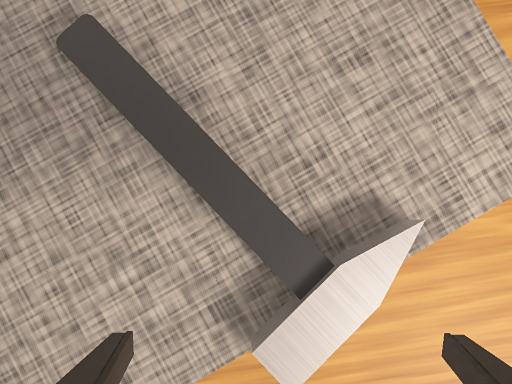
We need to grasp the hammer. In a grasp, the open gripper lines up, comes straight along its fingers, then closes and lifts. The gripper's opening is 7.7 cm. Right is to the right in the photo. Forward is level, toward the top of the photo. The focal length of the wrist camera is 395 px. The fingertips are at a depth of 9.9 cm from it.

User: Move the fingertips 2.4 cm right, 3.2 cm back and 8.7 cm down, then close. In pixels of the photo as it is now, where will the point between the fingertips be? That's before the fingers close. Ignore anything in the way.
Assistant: (323, 355)

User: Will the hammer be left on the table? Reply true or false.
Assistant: true

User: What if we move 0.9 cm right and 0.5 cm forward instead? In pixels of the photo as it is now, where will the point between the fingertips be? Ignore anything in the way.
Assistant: (325, 321)

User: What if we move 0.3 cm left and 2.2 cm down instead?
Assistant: (271, 321)
